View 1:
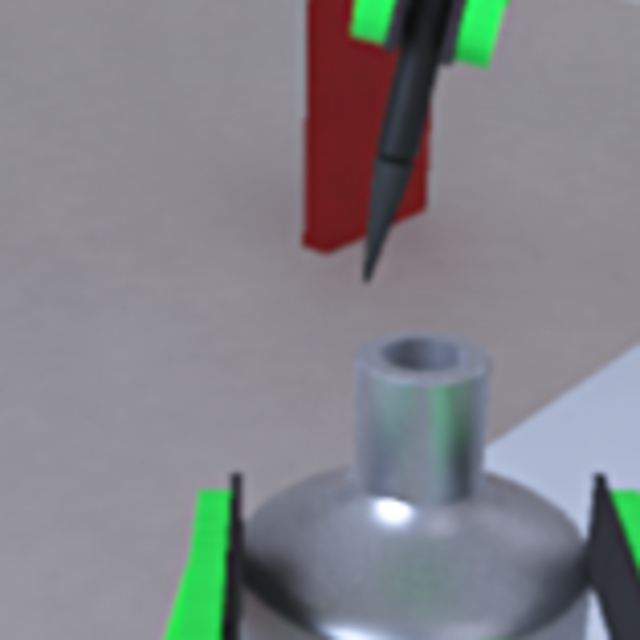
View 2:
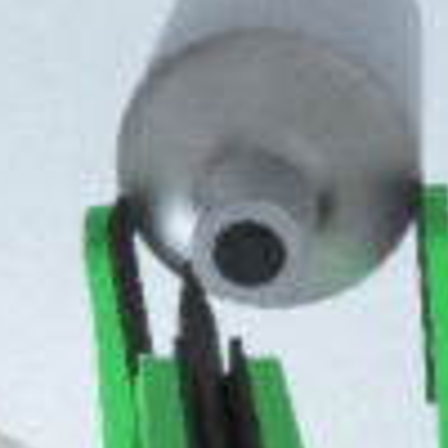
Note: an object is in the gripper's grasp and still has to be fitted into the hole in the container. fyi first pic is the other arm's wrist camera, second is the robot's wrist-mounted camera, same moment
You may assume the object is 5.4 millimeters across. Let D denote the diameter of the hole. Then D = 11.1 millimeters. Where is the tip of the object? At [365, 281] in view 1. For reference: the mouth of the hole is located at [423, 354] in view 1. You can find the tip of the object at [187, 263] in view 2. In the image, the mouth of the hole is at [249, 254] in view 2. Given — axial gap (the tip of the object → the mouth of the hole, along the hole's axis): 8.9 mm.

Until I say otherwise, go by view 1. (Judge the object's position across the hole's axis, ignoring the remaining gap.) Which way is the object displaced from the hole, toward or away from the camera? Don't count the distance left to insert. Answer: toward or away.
away
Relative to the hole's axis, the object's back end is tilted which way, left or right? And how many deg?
12 degrees right
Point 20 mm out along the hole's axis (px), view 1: [428, 208]
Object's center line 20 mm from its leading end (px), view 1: [400, 137]
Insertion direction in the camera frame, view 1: [0.00, 0.87, 0.49]
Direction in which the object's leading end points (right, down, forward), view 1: [-0.20, 0.84, 0.50]
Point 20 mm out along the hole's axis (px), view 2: [234, 320]
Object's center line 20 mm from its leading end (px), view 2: [197, 333]
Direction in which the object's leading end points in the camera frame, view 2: [-0.01, -0.51, 0.86]
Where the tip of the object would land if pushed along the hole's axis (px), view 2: [195, 236]
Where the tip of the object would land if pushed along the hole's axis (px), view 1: [364, 344]
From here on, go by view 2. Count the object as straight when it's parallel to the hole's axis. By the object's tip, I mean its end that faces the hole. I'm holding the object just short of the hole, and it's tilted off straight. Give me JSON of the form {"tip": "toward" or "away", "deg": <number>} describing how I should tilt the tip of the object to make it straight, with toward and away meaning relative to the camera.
{"tip": "toward", "deg": 3}
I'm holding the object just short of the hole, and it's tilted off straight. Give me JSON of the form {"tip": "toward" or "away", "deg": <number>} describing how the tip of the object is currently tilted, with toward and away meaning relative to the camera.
{"tip": "away", "deg": 3}
